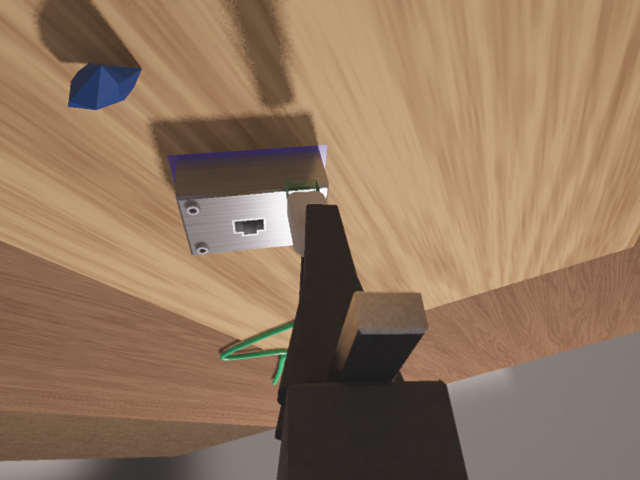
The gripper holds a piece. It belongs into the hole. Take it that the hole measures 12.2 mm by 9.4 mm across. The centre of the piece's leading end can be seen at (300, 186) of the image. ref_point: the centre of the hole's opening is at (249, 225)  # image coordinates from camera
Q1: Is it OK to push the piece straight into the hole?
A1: Not yet. Swing the piece's back end 18° away from the camera, pivoting on its leading end. Twist it 3° counterclockwise, as seen from its back end. Move the piece 22.5 mm left and 19.6 mm away from the camera. Then guide it straight in.
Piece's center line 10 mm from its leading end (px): (304, 198)
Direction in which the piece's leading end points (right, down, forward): [-0.16, -0.54, 0.82]
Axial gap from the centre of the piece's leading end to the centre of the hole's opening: 1.4 mm
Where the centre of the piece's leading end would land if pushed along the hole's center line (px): (300, 184)
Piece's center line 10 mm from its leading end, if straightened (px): (304, 205)
